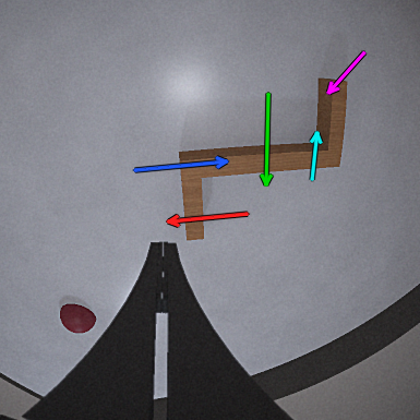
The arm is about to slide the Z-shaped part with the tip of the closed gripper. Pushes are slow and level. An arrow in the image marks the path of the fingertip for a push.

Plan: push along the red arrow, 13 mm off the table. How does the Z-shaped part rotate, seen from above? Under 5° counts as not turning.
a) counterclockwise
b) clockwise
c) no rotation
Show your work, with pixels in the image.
The push goes from (247, 213) to (168, 221).
In the image, it goes mostly left.
The center of mass is at (264, 158).
The push's line passes below the center of mass.
Pushing left, below the center of mass, turns it clockwise.
Answer: b
